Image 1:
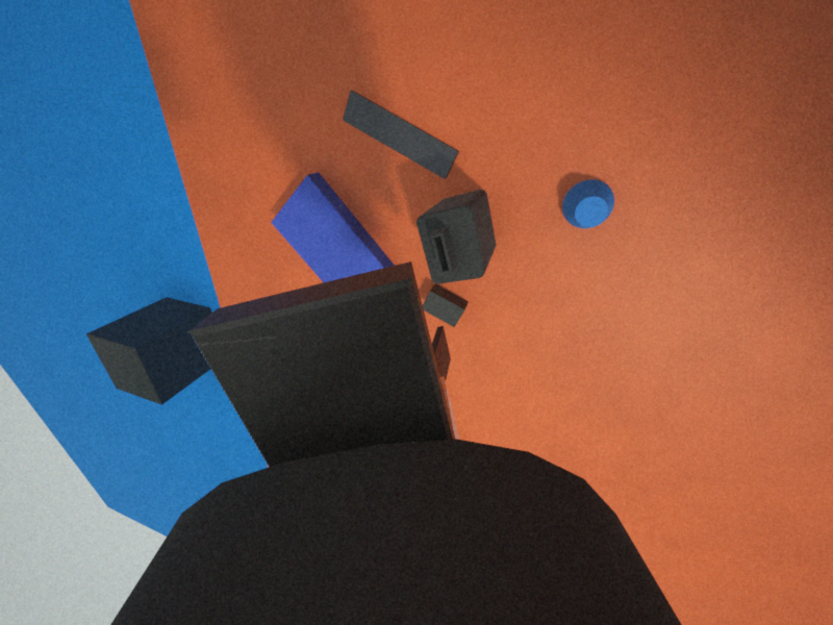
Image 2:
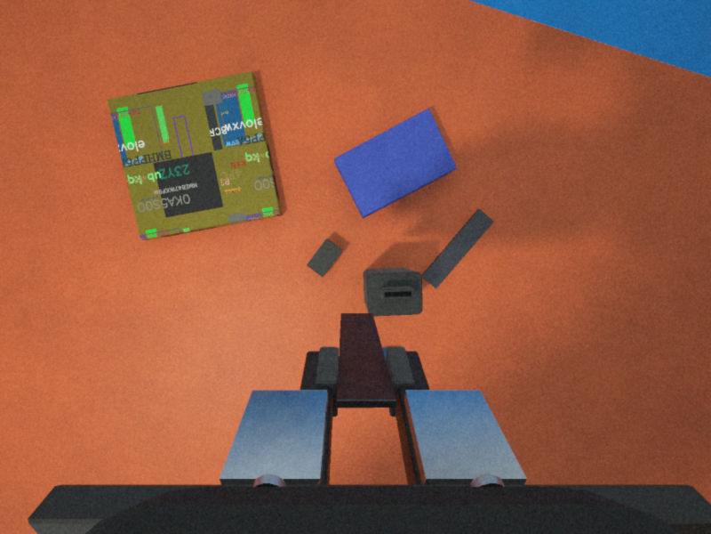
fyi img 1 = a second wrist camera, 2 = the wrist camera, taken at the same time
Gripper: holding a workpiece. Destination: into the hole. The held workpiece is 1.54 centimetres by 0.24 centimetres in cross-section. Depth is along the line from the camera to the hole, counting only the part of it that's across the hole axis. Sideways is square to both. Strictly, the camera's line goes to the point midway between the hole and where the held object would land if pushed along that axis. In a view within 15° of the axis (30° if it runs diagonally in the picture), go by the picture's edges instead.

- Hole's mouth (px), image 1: [441, 254]
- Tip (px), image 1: [444, 342]
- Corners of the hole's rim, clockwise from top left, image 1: [434, 238], [440, 236], [448, 270], [442, 271]
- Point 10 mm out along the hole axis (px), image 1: [435, 261]
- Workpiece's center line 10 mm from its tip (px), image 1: [440, 356]
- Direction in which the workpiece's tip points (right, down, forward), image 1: [0.24, -0.46, 0.85]
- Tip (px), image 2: [356, 315]
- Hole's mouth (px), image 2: [398, 294]
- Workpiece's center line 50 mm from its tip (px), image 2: [362, 368]
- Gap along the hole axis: 34.2 mm
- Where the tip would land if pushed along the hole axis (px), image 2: [354, 302]
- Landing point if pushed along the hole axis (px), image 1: [462, 305]
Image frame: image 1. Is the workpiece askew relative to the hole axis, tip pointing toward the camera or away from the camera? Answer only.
Away
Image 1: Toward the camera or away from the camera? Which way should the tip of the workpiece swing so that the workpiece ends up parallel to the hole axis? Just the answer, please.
Toward
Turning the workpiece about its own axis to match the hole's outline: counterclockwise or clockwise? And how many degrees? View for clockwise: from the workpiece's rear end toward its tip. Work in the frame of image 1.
Counterclockwise, 2°
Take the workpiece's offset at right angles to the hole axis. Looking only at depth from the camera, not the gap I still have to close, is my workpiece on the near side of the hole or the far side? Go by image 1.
It's on the far side.
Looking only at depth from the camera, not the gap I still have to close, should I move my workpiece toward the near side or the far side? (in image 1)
Toward the near side.
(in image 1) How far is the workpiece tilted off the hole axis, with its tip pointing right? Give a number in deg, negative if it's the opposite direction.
-5
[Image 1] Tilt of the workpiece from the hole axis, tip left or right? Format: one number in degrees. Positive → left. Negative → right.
5
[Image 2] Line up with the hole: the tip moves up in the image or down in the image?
Up
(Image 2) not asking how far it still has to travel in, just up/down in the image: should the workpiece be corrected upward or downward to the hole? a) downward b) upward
b
